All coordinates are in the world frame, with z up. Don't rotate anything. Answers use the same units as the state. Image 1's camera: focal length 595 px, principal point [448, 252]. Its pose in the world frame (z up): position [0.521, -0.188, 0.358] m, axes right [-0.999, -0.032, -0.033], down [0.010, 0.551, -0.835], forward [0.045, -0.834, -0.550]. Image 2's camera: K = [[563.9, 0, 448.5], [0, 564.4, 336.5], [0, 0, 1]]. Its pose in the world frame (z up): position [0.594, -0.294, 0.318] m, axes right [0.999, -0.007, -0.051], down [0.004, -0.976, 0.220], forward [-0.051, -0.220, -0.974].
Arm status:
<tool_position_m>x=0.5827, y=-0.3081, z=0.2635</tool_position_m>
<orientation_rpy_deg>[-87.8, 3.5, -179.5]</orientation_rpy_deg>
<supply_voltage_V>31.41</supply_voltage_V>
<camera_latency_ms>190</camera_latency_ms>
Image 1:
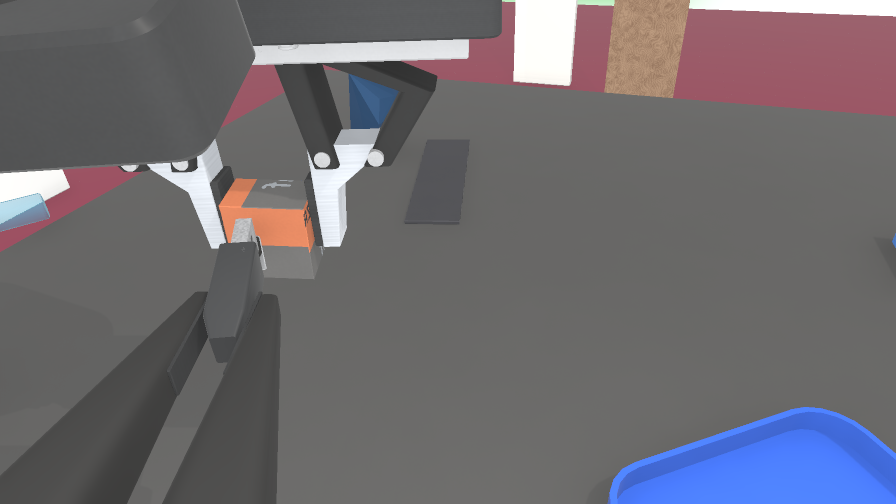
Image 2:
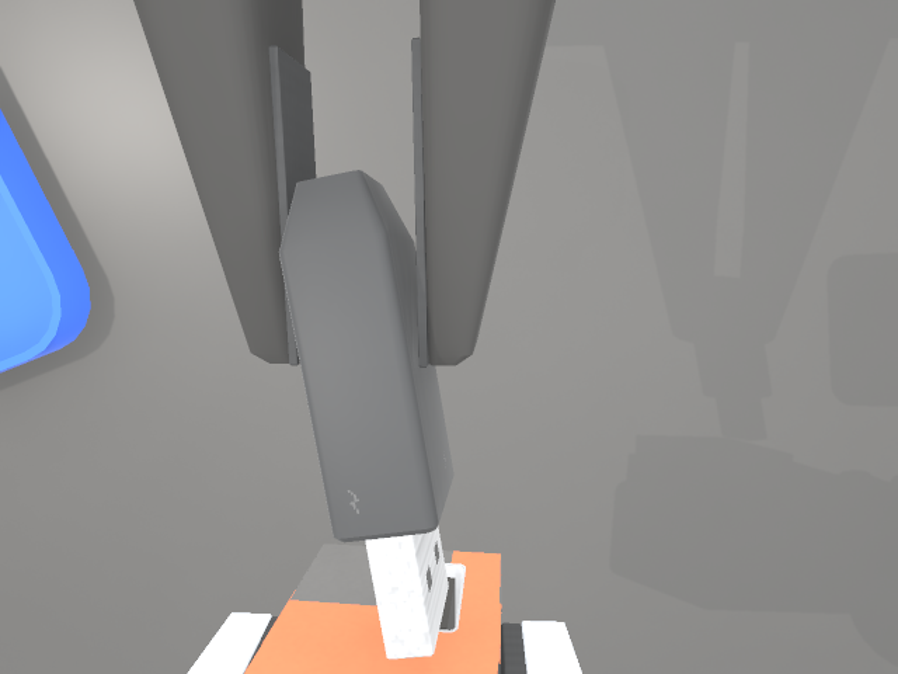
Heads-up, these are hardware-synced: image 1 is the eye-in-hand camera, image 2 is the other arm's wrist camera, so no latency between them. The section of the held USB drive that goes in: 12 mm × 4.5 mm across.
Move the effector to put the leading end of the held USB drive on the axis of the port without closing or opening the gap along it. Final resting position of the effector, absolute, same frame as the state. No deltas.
x=0.5838, y=-0.3087, z=0.2544
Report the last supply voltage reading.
31.41 V
